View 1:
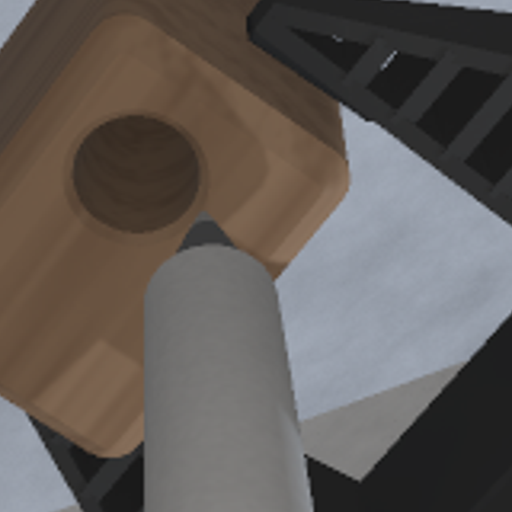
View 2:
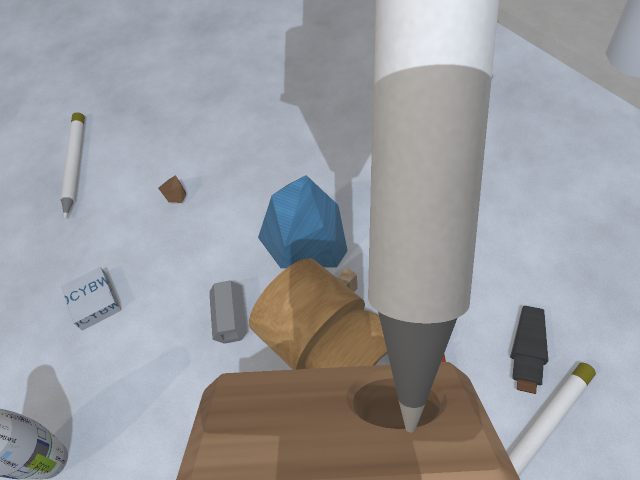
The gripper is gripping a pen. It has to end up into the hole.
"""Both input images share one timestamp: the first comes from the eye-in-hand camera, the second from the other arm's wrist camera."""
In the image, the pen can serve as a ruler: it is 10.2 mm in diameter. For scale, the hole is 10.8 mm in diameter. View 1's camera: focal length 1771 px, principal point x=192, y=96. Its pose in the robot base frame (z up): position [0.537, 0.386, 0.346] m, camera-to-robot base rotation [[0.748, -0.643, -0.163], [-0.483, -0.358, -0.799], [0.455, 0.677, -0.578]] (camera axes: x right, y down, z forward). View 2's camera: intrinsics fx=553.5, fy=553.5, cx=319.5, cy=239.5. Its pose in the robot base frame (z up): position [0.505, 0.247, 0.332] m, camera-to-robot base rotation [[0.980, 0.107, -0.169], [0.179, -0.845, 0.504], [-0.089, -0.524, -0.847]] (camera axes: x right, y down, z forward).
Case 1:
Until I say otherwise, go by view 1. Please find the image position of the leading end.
x=203, y=217
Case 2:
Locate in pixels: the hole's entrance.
x=135, y=178
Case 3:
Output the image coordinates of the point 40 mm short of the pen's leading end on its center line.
x=225, y=478
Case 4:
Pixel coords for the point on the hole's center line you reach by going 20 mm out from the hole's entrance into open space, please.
x=120, y=287
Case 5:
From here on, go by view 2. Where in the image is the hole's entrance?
x=396, y=396
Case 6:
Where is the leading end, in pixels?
x=410, y=429
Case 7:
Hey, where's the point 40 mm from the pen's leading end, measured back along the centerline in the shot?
x=432, y=55
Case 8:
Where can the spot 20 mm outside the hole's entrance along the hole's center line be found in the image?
x=395, y=244
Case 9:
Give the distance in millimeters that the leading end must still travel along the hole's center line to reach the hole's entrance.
0.2 mm
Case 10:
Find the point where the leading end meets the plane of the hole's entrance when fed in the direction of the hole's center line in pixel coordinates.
x=410, y=430
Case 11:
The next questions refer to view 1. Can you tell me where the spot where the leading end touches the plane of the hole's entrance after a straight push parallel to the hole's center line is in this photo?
x=203, y=216
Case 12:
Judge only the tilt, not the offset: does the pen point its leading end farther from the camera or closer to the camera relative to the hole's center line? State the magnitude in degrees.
Farther, 1°
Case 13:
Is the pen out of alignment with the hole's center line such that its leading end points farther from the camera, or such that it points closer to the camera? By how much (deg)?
Farther, 1°
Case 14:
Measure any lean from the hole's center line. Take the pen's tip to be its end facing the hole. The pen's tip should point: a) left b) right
b
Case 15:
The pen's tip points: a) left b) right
a
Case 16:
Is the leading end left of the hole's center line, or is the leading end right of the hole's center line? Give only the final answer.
Right
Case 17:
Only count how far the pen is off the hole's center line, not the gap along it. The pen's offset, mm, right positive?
6.0 mm
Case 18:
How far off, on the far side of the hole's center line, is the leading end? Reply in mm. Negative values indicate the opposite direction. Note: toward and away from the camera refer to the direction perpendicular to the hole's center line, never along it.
2.9
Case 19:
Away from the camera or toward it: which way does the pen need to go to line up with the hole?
toward
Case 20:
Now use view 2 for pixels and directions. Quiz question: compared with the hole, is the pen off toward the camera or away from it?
Toward it
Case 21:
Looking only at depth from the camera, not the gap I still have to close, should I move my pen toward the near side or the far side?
Toward the far side.
